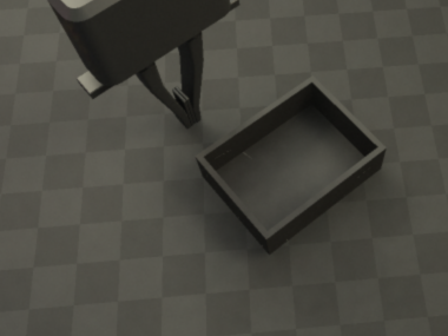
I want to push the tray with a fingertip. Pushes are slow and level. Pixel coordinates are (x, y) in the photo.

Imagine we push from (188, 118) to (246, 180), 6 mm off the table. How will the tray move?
It slides, and turns counterclockwise by about 20° (seen from above).
